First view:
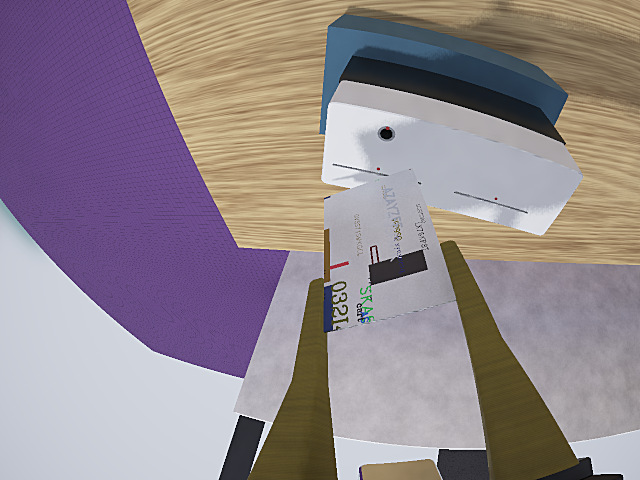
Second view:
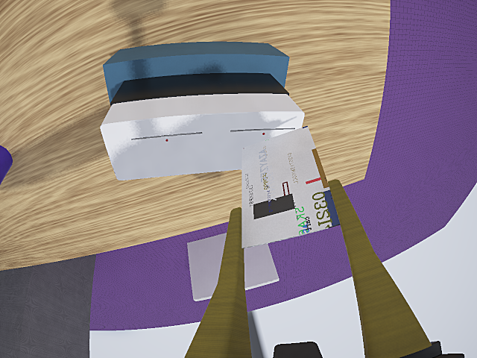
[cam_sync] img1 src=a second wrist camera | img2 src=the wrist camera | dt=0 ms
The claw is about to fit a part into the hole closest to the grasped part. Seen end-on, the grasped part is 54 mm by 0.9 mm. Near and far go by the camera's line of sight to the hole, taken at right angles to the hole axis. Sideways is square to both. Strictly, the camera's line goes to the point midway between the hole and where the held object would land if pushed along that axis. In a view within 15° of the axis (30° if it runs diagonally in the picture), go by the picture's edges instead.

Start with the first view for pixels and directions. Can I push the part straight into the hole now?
Not yet. Tilt the part's back end 12° left and 3° away from the camera, pivoting on its tip. Roll it 30° clockwise, as seen from its back end. Shift the part 4.7 mm right. Then push it straight in.
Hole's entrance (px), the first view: (377, 173)
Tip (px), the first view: (367, 183)
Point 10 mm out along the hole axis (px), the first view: (375, 183)
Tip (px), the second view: (274, 137)
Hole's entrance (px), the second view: (264, 129)
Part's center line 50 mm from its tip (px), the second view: (282, 186)
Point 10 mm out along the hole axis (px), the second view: (268, 136)
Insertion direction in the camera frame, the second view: [-0.20, -0.68, 0.70]
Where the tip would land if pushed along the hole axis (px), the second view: (269, 129)
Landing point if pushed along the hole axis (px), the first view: (369, 171)
